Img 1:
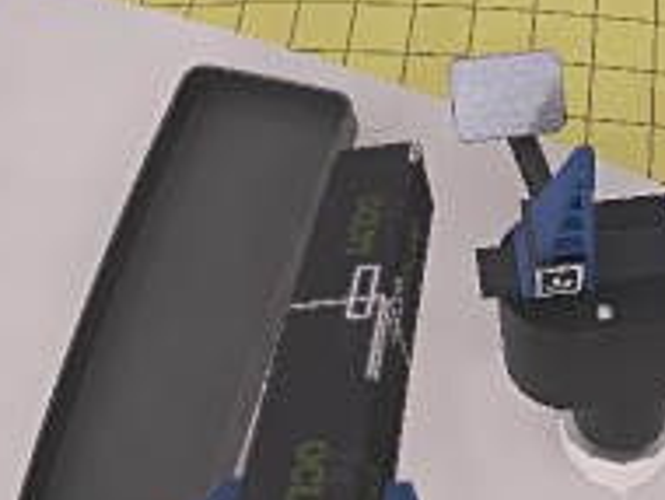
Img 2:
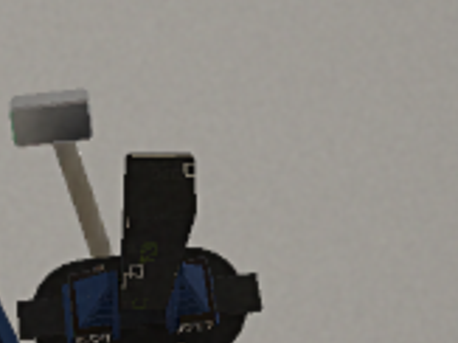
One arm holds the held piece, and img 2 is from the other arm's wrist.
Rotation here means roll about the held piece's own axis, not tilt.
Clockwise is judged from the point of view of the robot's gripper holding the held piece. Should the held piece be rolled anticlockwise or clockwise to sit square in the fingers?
Clockwise
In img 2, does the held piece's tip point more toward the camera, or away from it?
Toward
